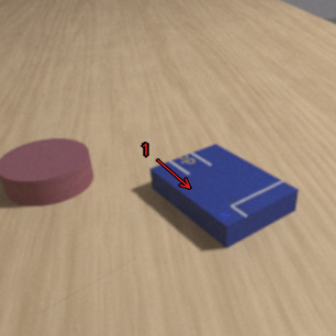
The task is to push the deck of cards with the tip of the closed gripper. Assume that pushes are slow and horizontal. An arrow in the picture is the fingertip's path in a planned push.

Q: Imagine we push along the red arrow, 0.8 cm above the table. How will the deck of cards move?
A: It slides, and turns counterclockwise by about 15° (seen from above).
